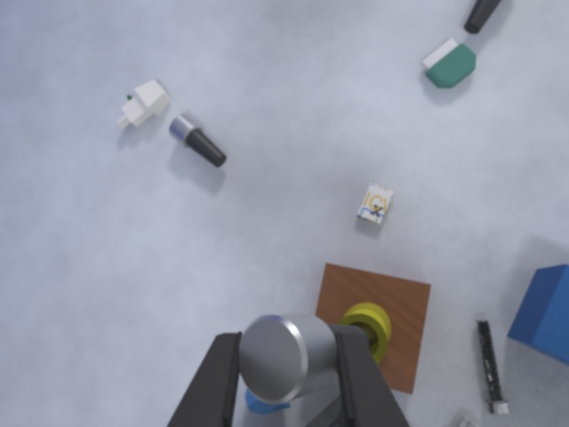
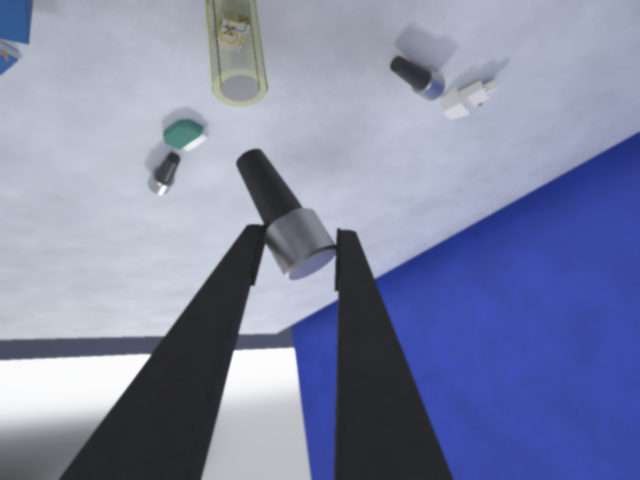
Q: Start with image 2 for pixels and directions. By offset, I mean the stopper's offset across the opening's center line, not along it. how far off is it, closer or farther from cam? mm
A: farther, 2.2 mm

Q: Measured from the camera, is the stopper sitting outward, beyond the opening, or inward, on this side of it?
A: Outward

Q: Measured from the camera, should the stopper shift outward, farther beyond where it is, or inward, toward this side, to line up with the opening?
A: Inward

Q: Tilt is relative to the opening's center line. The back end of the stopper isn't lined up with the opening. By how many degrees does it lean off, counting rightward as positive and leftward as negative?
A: +21°
